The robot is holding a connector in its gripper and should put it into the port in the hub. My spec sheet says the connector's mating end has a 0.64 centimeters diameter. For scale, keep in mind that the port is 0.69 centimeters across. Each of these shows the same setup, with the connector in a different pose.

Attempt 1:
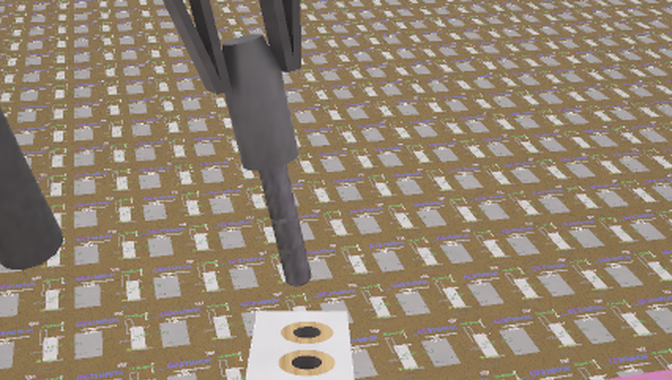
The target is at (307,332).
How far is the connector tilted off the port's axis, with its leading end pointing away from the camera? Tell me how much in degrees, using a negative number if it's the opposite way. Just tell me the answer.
+6

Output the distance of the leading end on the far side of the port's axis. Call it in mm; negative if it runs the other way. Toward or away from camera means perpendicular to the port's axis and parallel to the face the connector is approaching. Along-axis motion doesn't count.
+2.5

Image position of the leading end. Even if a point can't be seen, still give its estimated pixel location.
(299,282)

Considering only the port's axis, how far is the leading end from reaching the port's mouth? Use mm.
12.0 mm

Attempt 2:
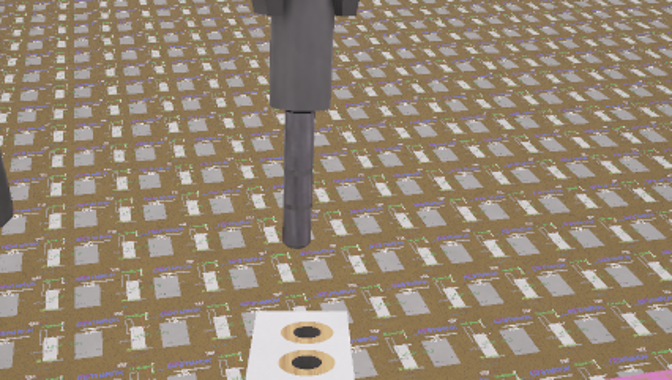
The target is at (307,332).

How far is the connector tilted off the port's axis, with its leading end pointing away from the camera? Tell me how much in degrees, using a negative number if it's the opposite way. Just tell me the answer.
+1

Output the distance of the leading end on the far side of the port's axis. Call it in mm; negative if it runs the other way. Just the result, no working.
-2.3

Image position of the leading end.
(296,245)

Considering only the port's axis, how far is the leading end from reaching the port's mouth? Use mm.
22.7 mm

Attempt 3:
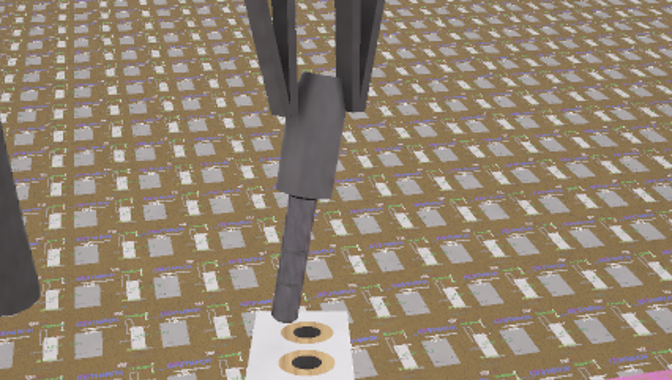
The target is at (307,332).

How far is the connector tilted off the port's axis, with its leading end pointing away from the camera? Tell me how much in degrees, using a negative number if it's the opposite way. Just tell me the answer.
-5

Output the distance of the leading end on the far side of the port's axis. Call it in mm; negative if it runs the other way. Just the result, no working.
-2.8

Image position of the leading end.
(283,320)

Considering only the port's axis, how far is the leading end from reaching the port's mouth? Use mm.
4.6 mm

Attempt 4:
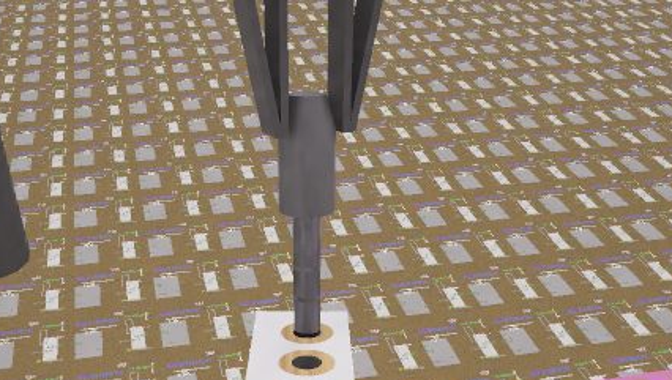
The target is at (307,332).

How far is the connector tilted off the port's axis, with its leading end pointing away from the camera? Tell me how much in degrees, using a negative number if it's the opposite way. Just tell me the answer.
0

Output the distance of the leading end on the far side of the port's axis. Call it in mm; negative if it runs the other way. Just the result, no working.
0.0

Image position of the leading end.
(307,331)

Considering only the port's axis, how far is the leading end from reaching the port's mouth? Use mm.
0.2 mm

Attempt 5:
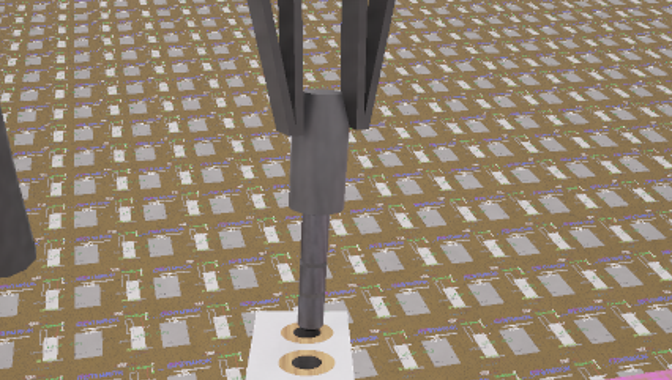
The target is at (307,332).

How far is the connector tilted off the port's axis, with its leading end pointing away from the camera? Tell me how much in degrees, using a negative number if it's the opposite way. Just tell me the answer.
+1

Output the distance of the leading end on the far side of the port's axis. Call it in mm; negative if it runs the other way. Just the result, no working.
+2.0

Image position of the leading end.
(310,327)

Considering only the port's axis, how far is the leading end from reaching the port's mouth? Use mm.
0.4 mm

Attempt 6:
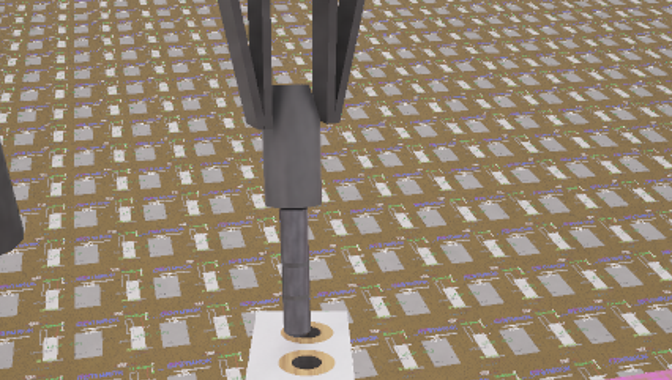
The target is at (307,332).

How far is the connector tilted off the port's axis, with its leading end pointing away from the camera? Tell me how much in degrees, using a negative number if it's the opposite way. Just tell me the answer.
-8

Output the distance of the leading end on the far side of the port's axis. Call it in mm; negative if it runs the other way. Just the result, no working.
-5.7

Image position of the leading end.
(297,334)

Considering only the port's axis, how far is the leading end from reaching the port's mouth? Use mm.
2.2 mm

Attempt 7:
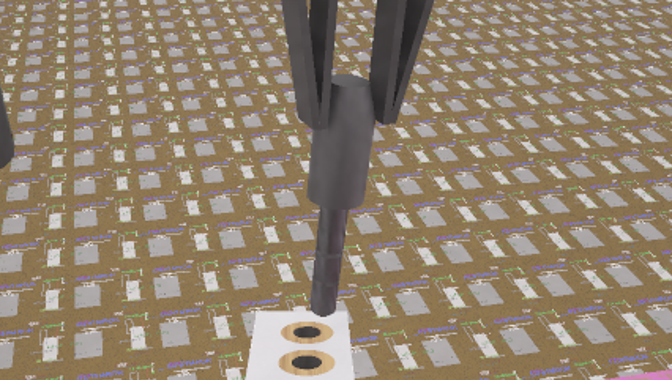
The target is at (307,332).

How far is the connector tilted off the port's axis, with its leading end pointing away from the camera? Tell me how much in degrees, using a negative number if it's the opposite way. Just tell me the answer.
+11

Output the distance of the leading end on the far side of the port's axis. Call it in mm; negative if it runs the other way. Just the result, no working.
+1.5

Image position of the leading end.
(322,311)

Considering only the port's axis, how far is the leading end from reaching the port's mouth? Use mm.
4.8 mm

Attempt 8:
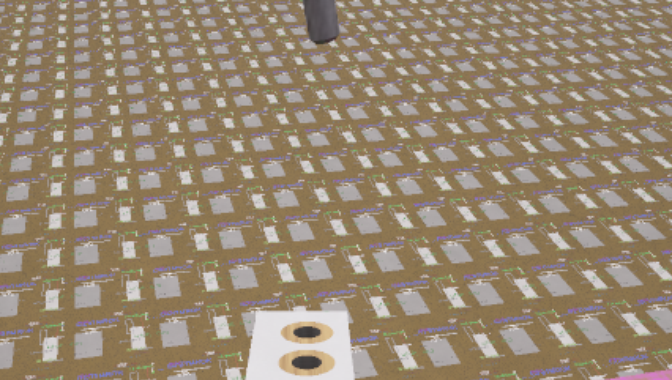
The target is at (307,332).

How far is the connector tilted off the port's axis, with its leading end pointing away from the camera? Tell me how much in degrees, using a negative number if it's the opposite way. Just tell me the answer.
+10

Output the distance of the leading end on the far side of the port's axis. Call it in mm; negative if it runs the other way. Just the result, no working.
+1.5

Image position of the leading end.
(325,40)

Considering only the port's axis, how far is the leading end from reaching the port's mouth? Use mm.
64.7 mm
